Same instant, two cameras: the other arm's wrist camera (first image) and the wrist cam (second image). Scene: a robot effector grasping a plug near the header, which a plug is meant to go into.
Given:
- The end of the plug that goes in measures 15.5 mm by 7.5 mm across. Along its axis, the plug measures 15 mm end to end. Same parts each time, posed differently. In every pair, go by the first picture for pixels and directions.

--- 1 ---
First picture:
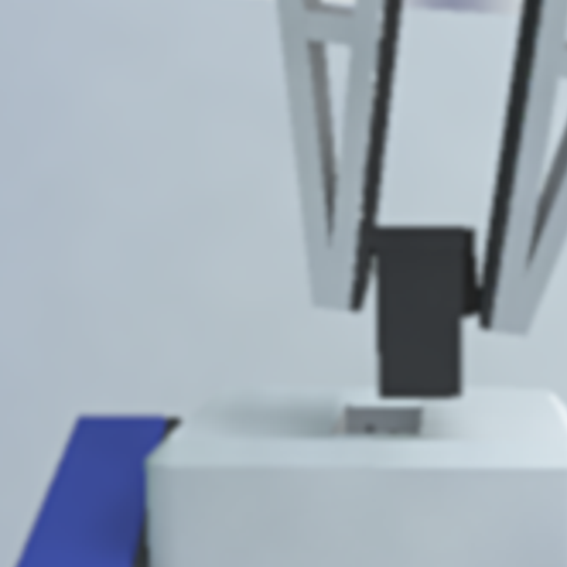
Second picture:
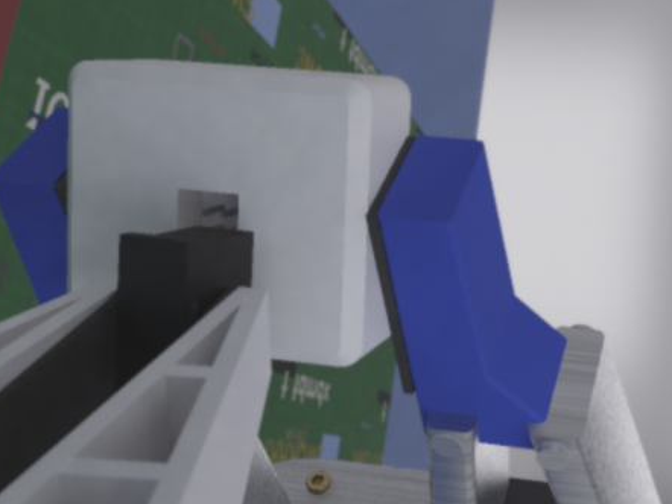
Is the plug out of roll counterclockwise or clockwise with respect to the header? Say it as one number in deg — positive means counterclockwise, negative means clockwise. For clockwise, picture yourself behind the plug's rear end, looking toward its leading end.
0
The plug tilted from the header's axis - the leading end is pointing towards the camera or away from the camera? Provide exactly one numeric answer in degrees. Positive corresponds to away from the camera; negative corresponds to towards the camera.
-3
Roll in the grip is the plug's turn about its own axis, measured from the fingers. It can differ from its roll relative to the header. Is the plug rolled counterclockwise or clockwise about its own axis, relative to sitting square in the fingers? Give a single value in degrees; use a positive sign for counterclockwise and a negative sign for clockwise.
-1
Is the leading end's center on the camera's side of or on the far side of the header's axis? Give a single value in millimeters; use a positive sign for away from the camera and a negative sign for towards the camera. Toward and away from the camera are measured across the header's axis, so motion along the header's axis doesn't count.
-3.5
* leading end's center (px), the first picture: (421, 390)
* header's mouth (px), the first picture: (379, 419)
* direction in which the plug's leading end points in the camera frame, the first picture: [0.01, 0.98, 0.18]

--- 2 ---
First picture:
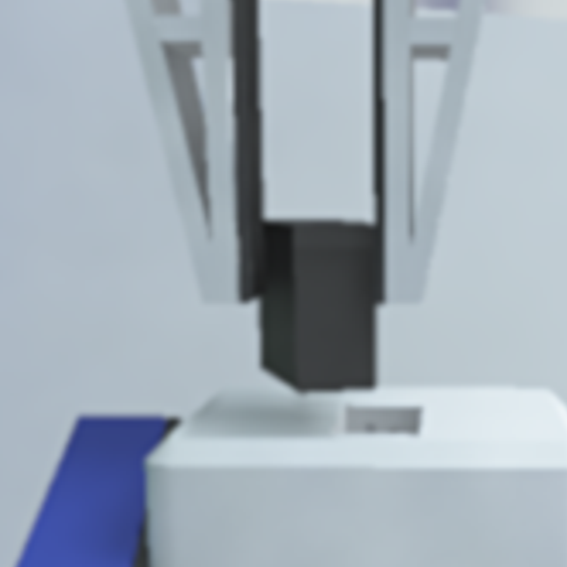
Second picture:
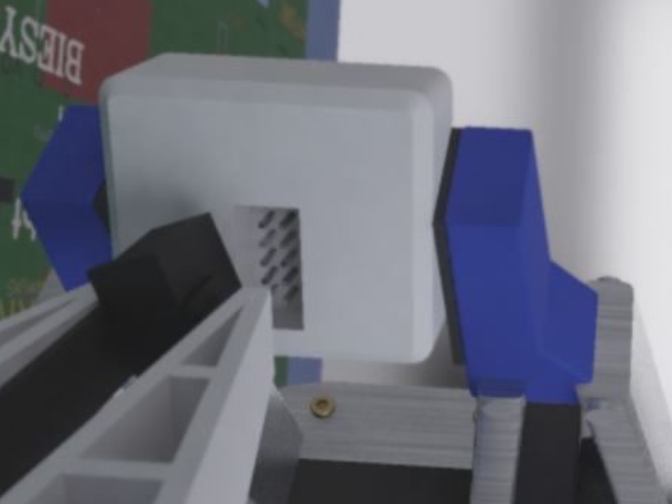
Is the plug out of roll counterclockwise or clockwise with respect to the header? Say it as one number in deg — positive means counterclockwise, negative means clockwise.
20
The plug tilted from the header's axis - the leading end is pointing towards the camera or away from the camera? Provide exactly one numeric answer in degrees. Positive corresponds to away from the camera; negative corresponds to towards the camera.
1
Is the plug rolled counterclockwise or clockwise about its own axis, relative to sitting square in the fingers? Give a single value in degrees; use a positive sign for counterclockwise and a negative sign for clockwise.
20
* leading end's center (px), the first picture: (315, 380)
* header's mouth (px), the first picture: (379, 419)
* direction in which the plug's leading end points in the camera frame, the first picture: [-0.01, 0.97, 0.24]

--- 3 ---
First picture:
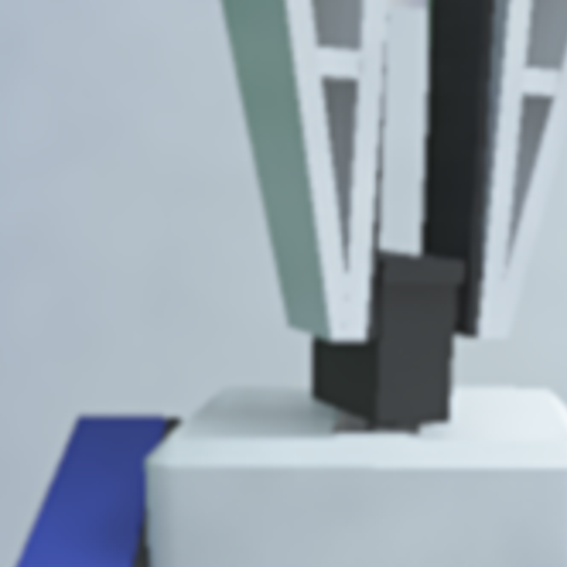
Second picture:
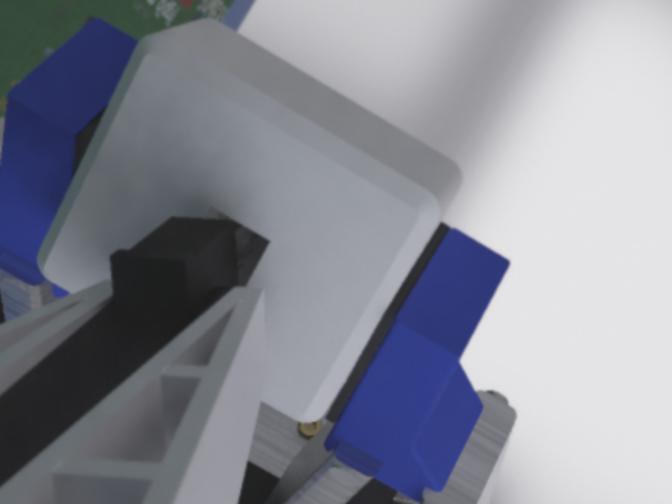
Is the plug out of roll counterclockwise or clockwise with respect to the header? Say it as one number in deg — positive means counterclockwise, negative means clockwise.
28
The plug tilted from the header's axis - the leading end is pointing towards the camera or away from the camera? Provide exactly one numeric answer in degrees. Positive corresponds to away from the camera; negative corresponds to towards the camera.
0
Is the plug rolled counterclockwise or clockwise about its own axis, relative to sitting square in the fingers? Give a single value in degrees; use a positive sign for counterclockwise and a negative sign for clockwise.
0
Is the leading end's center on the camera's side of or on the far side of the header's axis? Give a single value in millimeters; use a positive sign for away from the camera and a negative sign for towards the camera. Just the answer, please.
0.0
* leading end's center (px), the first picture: (377, 411)
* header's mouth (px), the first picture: (379, 419)
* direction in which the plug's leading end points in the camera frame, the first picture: [-0.05, 0.97, 0.23]
